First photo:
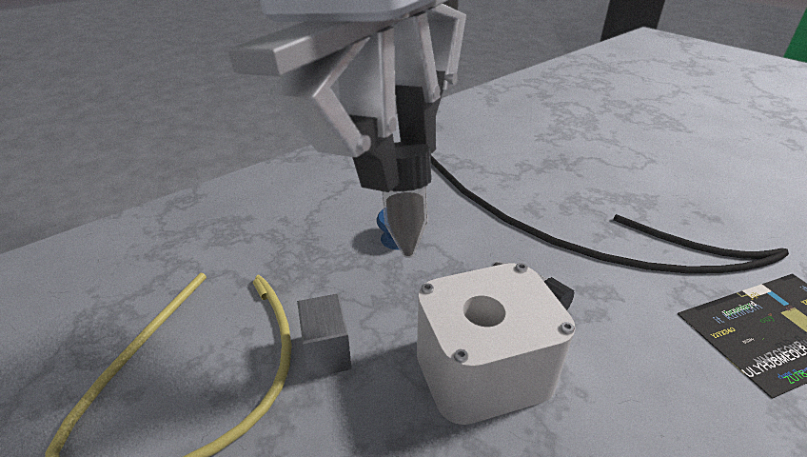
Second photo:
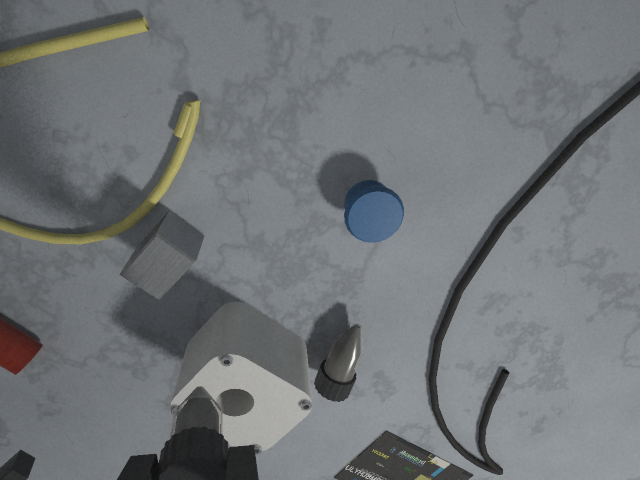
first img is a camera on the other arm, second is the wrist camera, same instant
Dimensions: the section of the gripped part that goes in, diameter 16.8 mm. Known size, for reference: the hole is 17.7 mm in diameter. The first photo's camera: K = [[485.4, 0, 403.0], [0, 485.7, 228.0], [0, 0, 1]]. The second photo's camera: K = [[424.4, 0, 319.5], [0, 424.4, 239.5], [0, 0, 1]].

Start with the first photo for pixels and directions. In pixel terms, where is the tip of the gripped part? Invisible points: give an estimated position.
(408, 255)
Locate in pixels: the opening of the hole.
(484, 310)
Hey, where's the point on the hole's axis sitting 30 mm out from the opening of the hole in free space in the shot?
(492, 255)
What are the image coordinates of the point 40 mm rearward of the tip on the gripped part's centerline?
(402, 160)
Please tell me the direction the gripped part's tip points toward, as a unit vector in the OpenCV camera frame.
[0.06, 0.90, 0.44]
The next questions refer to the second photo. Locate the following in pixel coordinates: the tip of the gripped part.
(199, 390)
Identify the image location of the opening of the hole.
(235, 402)
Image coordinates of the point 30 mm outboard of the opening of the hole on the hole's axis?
(228, 461)
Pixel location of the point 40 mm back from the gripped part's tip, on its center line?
(194, 475)
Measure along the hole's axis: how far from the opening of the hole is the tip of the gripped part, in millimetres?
23 mm
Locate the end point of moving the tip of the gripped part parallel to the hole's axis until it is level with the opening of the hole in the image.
(208, 350)
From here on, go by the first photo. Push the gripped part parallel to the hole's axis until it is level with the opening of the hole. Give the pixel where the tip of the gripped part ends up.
(408, 295)
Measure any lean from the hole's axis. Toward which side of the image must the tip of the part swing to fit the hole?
Left
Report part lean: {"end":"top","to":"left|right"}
{"end":"top","to":"left"}
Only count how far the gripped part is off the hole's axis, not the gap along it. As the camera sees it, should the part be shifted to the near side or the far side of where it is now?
the near side
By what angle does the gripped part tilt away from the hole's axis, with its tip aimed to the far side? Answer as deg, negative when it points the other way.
-10
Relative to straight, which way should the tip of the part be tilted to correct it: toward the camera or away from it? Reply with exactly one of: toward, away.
away
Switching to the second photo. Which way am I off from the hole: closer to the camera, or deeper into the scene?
Closer to the camera.
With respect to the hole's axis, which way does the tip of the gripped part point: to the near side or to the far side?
far side
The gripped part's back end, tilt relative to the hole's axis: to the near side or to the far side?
near side
